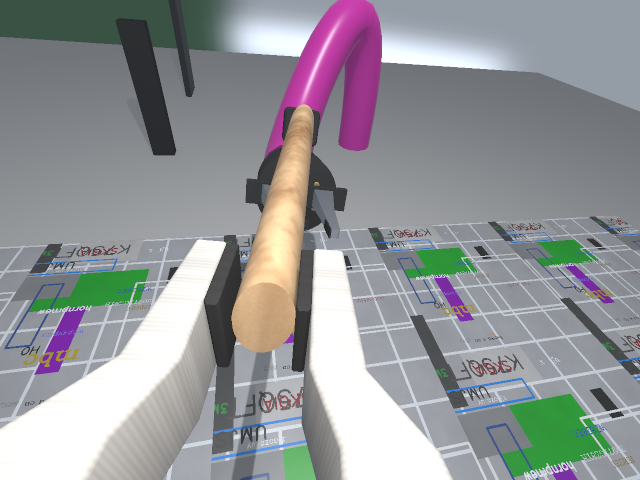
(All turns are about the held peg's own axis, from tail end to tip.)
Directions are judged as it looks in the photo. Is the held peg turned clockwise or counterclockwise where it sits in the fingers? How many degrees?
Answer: Clockwise, 7.3°
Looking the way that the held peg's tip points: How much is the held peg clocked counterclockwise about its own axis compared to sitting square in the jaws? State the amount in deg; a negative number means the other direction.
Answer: -7.3
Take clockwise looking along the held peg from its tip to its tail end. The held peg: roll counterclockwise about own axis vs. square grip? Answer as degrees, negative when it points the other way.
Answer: +7.3
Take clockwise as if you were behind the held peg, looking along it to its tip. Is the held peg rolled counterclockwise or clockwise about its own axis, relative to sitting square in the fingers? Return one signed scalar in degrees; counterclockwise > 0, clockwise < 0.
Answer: -7.3
